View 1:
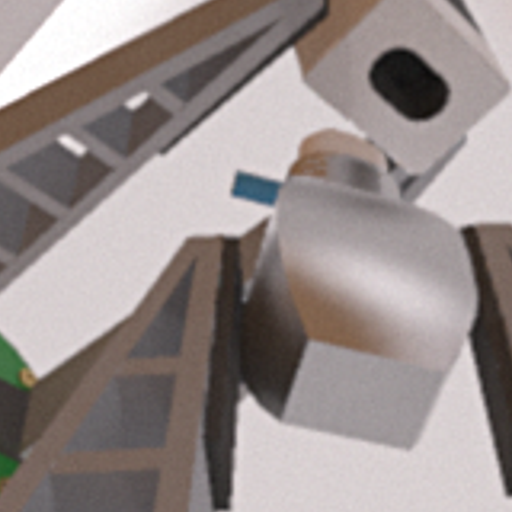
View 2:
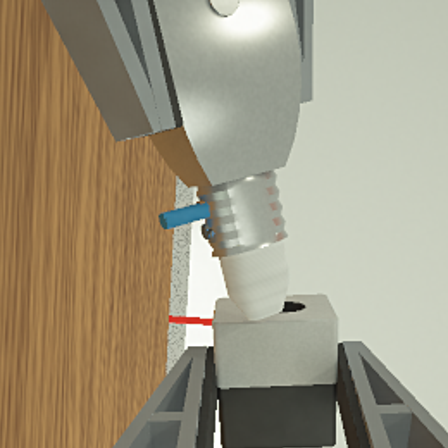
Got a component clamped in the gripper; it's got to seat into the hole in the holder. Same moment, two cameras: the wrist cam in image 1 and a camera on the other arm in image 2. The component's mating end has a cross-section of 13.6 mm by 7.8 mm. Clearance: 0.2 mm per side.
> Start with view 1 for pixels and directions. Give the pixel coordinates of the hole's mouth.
[409, 85]
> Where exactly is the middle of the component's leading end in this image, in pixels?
[340, 144]
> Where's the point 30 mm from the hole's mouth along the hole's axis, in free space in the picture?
[456, 196]
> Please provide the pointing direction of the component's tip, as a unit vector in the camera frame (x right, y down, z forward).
[-0.04, -0.58, 0.82]
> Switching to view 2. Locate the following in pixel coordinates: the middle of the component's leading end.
[265, 314]
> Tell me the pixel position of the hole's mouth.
[273, 307]
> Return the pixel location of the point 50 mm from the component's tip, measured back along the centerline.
[203, 29]
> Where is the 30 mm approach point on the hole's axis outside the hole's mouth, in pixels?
[269, 163]
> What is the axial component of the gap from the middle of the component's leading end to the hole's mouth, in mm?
2.4 mm
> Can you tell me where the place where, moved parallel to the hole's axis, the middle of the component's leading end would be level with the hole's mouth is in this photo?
[265, 325]
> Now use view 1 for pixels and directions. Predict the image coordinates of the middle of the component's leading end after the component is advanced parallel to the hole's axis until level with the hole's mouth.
[337, 135]
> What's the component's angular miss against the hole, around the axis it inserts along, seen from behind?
27.7 degrees counterclockwise
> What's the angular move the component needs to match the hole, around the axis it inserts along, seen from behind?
27.7 degrees clockwise
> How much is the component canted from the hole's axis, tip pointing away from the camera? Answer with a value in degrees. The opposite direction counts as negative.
+9.3
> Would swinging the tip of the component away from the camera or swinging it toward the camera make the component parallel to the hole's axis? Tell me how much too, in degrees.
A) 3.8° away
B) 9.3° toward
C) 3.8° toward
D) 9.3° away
B
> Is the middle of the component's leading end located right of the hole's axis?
no
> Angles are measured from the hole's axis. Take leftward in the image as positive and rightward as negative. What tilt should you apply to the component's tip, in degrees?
4.3°
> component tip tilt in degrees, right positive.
4.3
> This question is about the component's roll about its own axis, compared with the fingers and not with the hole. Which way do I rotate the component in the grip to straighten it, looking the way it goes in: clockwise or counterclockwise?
counterclockwise
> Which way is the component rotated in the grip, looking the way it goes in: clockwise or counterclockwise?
clockwise
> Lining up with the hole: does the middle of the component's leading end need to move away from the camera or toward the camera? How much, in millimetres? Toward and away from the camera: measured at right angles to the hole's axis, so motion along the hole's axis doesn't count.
toward, 3.8 mm
